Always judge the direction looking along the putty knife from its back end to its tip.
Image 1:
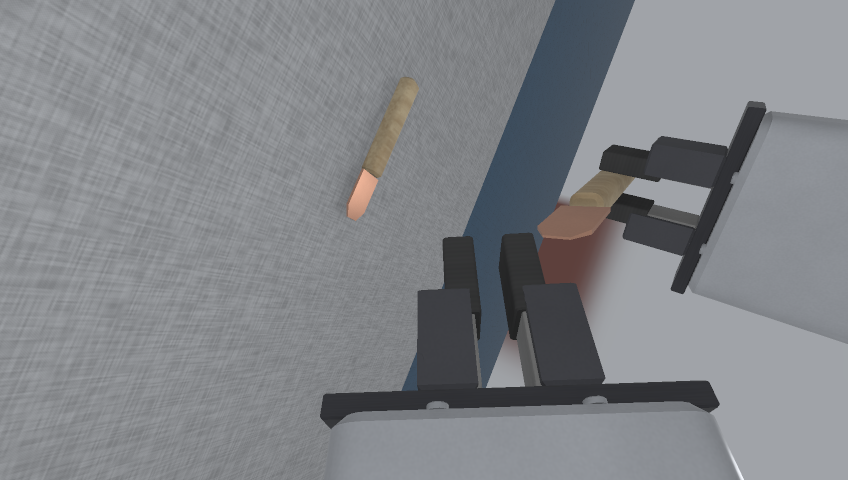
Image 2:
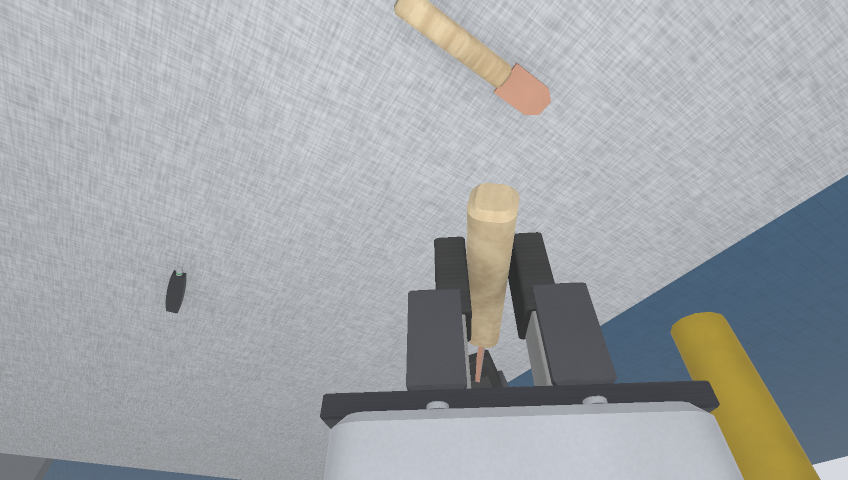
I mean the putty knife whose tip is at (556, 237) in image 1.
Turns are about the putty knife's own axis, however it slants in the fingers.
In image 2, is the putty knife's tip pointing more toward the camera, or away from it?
away
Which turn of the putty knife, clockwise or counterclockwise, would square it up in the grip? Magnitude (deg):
14.1° counterclockwise
